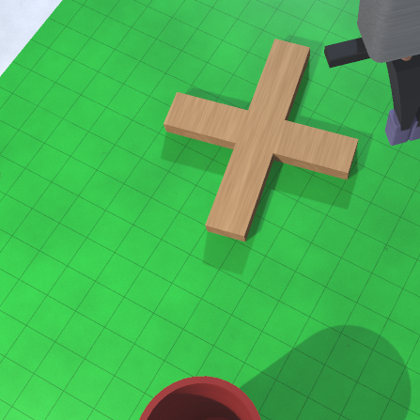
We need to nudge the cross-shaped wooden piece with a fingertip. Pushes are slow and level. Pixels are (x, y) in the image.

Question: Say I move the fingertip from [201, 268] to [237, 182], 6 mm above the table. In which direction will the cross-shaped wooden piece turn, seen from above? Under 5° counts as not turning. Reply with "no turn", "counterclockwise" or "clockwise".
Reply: no turn
